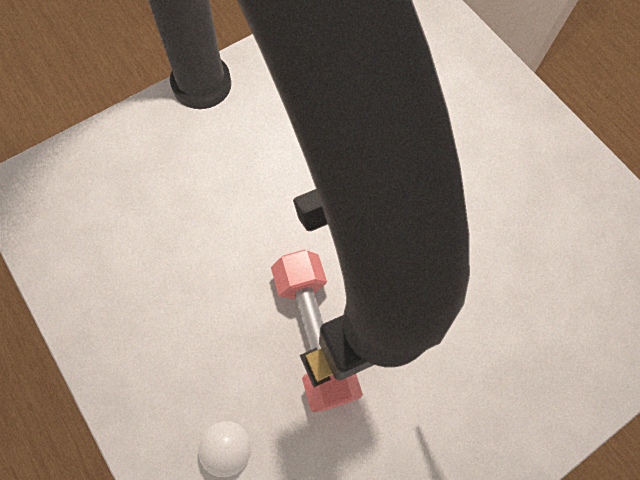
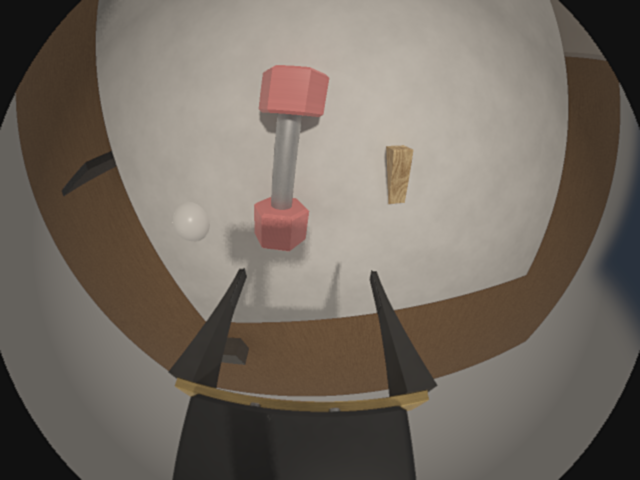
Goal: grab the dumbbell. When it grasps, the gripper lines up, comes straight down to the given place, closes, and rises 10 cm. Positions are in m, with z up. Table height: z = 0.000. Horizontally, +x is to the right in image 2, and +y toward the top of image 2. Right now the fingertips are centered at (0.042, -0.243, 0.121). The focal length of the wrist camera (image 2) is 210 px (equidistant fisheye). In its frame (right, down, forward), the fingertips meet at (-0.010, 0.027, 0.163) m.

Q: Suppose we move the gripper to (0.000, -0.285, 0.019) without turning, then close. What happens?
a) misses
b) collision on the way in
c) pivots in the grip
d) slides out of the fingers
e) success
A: a

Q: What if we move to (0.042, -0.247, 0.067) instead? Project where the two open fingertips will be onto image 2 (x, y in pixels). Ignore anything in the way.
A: (261, 239) and (359, 241)

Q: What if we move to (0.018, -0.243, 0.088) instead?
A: (232, 247) and (337, 249)

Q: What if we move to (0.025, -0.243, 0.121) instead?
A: (227, 271) and (348, 274)

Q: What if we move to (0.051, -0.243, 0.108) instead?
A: (259, 262) and (377, 263)

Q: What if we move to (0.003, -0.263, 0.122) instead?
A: (211, 287) and (320, 293)

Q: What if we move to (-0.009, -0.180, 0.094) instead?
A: (188, 191) and (305, 185)

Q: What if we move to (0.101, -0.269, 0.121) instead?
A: (318, 296) and (424, 293)

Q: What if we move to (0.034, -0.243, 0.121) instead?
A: (237, 271) and (360, 274)
